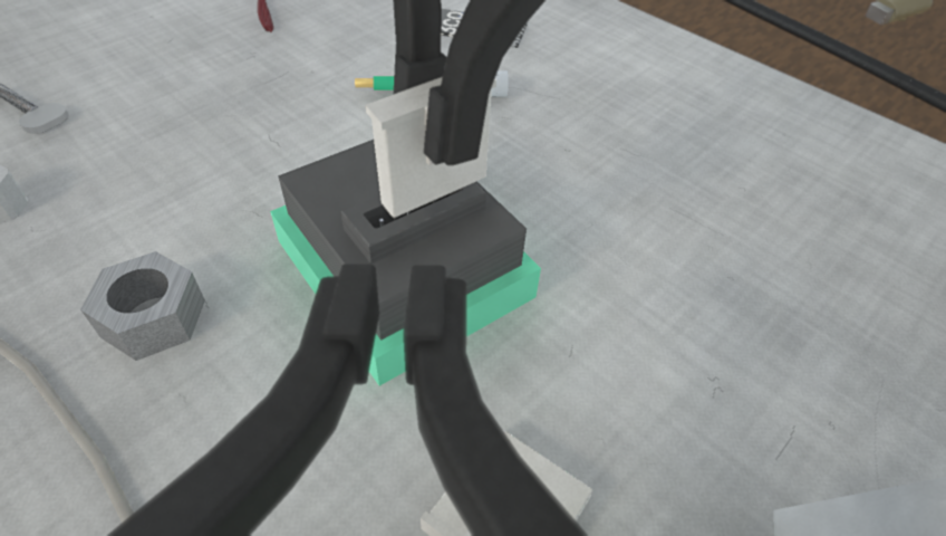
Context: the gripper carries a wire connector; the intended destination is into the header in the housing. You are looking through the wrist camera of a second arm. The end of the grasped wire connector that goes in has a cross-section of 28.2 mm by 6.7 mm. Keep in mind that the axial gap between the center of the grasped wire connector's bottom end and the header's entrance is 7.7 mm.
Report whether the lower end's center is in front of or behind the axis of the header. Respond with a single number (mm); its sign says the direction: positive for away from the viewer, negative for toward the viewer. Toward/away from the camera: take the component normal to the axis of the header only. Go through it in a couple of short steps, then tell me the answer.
Lower end at (435, 189), header at (414, 201)
Gap along the axis ≈ 7.7 mm
Pushed straight in, it lands at (435, 211)
Its miss has a component of 10.6 px toward the viewer
Scale that way ≈ 2.55 px/mm
Offset = 10.6 / 2.55 = 4.2 mm
So: -4.2

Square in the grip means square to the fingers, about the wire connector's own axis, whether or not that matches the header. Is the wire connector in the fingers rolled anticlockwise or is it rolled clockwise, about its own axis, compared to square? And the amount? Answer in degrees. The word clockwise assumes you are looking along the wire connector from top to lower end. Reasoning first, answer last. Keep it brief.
Across its lower end, its midline runs from (387, 210) to (480, 169)
Square in the fingers, that would run from (387, 210) to (480, 169)
So it's rolled about 0°
So: 0°

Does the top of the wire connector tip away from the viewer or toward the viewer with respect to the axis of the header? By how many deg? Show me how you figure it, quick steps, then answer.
Lower end at (435, 189)
10 mm back along its center line: (434, 160)
If it were straight, that would be at (434, 158)
The difference has a component of 1.0 px toward the viewer
At about 2.59 px/mm, that's 1.0 / 2.59 = 0.4 mm
Its top leans asin(0.4 / 10) = 2° that way, so its lower end points away from the viewer
So: toward, 2°

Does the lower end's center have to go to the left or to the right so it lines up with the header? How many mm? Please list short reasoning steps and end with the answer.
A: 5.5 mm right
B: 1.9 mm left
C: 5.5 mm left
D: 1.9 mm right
Lower end at (435, 189), header at (414, 201)
Gap along the axis ≈ 7.7 mm
Pushed straight in, it lands at (435, 211)
Its miss has a component of 20.3 px to the right
Scale that way ≈ 3.71 px/mm
Offset = 20.3 / 3.71 = 5.5 mm
So: C

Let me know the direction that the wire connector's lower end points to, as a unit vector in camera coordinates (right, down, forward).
[-0.03, 0.63, 0.78]
